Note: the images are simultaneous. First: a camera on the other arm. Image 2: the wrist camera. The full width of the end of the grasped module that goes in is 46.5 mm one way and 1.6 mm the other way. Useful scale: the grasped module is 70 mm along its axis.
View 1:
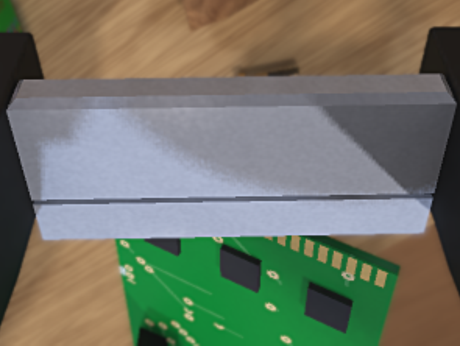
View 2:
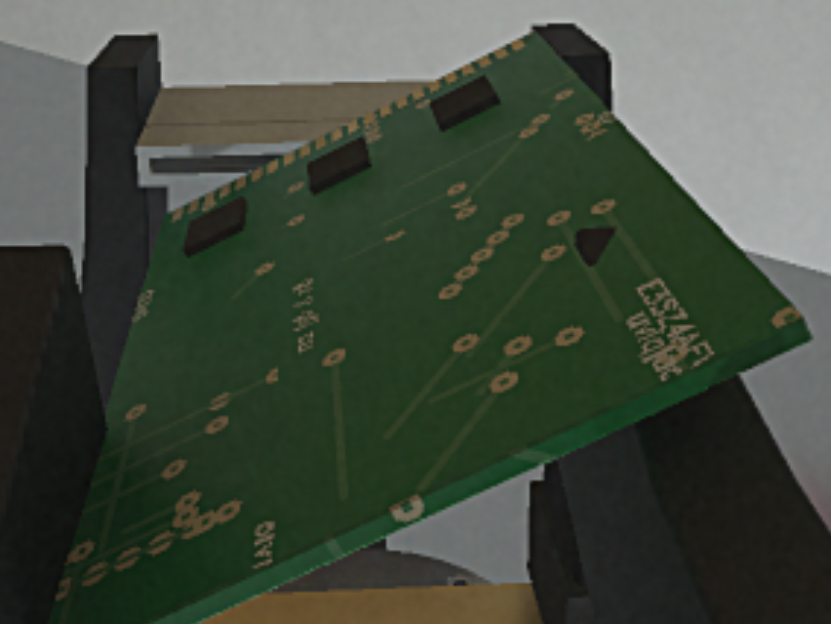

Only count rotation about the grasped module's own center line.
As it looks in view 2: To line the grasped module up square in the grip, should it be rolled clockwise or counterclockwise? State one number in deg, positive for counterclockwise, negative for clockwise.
-26
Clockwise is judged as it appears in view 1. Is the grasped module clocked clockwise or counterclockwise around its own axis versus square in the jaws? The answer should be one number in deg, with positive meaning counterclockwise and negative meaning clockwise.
-26
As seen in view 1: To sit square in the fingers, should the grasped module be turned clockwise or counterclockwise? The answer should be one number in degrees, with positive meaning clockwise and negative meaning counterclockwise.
-26
